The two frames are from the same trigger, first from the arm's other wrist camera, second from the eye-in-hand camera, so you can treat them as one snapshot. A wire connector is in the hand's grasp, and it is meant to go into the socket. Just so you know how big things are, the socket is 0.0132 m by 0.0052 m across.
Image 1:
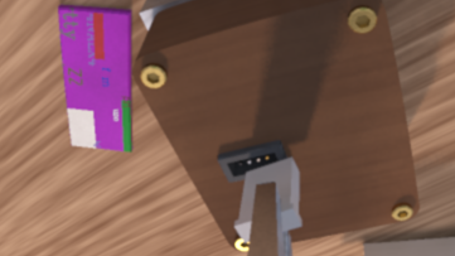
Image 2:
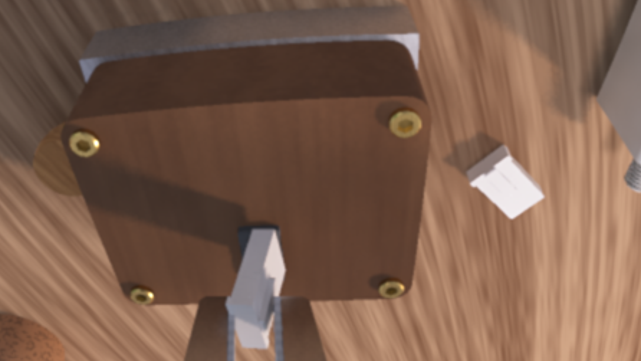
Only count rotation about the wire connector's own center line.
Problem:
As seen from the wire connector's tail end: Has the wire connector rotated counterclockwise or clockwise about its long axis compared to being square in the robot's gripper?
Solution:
counterclockwise
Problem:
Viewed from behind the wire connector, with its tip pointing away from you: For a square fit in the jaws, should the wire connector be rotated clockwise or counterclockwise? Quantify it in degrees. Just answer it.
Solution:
clockwise, 13°
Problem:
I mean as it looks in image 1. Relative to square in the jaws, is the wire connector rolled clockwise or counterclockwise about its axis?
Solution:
counterclockwise
